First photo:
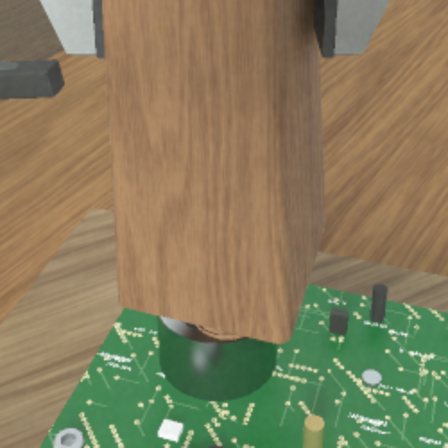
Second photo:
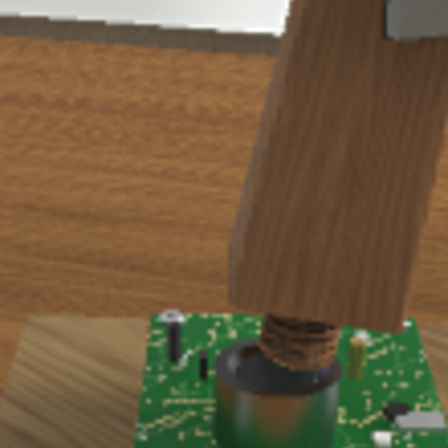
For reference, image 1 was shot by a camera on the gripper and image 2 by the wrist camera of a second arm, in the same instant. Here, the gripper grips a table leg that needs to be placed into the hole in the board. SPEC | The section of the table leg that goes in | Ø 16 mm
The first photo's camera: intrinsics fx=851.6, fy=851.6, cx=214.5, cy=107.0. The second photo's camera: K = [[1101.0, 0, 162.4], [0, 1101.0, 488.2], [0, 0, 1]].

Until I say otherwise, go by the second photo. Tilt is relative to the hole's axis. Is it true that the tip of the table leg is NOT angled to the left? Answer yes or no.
no

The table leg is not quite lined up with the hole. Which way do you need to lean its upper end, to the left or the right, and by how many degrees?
To the left, 8°

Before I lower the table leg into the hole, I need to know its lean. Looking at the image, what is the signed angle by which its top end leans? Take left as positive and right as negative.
-8°

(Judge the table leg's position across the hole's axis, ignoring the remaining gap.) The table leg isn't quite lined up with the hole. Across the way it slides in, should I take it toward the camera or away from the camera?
toward

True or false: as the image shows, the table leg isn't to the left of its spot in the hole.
True
